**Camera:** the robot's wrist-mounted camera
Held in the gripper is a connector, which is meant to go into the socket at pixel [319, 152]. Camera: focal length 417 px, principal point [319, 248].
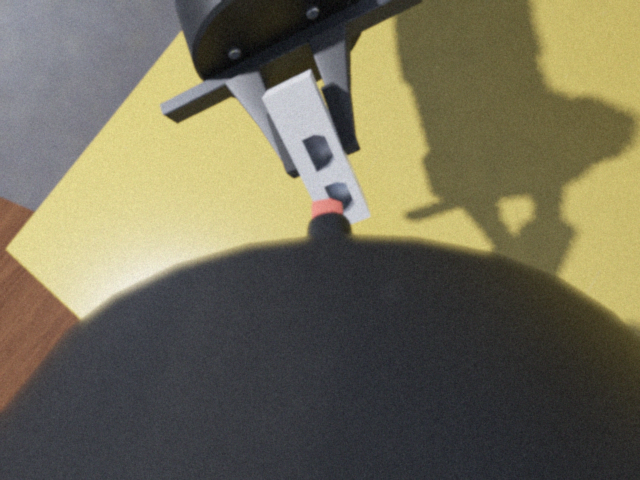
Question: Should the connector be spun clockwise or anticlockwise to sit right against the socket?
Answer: anticlockwise
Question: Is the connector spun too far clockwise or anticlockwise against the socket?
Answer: clockwise
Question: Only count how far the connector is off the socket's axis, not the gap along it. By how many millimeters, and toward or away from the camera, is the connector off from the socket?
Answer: 6 mm away from the camera.
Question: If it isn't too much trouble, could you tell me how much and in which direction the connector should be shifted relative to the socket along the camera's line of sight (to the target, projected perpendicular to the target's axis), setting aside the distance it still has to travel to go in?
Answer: 6 mm toward the camera
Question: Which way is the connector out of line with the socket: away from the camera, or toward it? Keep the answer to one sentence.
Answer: It is out of line away from the camera.
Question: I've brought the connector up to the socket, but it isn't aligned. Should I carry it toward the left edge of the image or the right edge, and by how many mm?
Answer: The left edge, 3 mm
